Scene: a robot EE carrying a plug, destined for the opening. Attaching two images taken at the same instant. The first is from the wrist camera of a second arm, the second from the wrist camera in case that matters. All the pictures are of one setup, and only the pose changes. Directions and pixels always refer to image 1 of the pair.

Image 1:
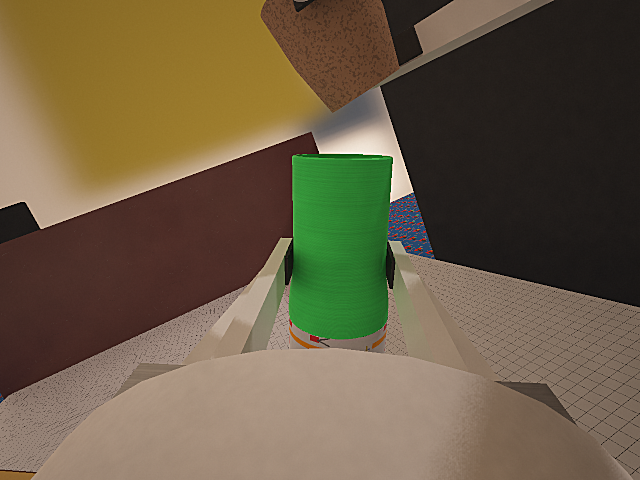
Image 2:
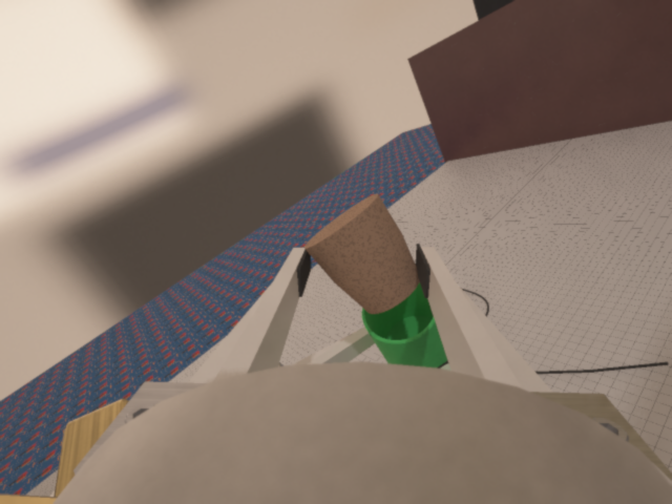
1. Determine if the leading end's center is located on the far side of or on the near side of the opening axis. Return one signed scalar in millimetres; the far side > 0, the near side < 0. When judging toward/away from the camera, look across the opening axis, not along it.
-0.7
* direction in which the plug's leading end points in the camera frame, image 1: [0.53, 0.79, 0.30]

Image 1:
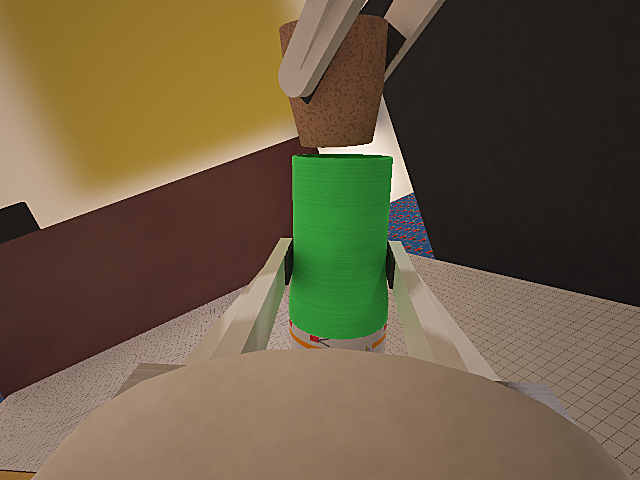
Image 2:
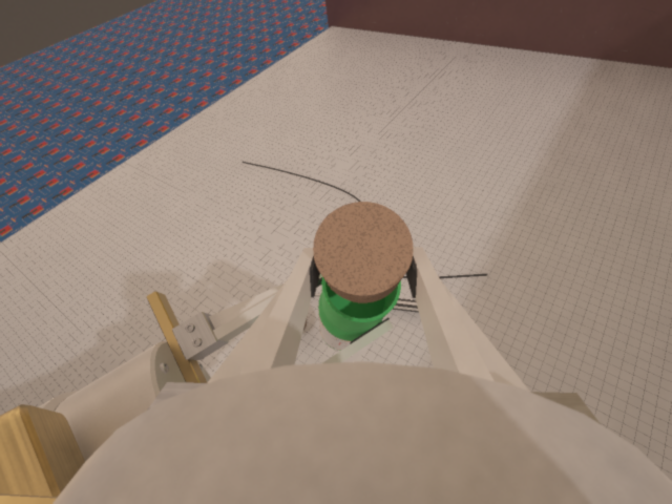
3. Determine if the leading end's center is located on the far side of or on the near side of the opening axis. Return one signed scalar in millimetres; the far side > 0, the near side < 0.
1.3
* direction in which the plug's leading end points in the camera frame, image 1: [0.05, 0.93, 0.38]

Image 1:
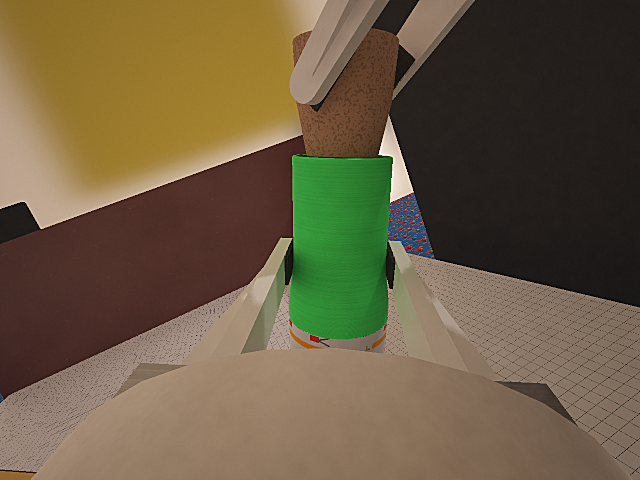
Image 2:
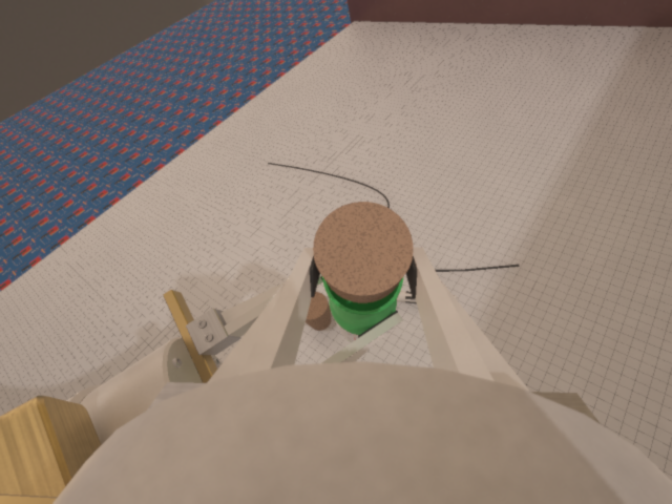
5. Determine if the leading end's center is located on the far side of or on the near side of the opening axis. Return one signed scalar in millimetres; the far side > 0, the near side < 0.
0.0
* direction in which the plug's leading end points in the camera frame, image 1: [-0.01, 0.96, 0.29]

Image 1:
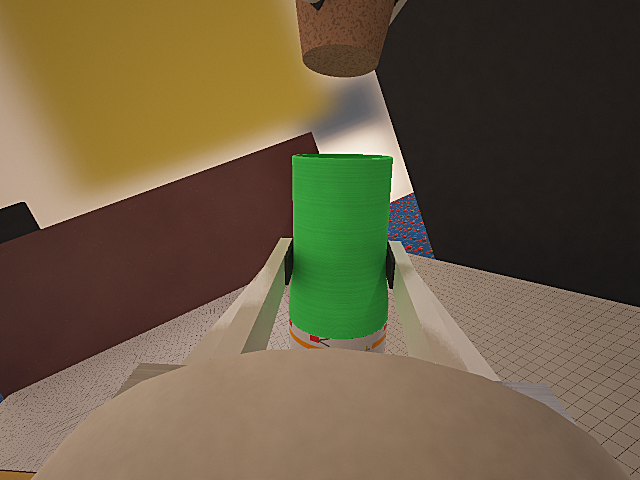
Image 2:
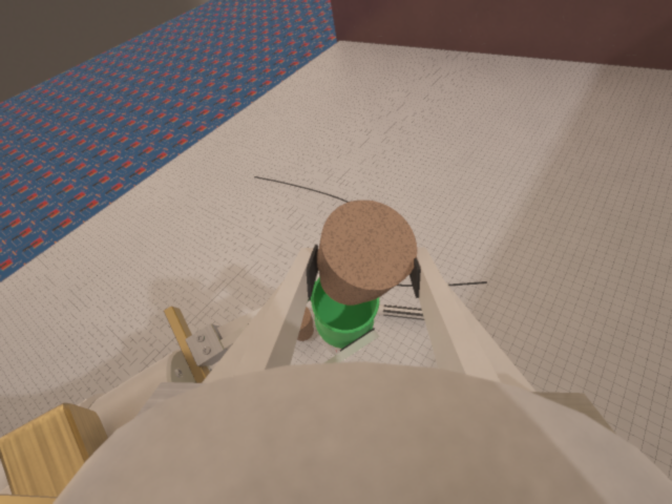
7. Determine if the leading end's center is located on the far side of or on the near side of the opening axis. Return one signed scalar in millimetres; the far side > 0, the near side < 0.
2.2
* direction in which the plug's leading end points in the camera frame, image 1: [-0.07, 0.99, 0.10]
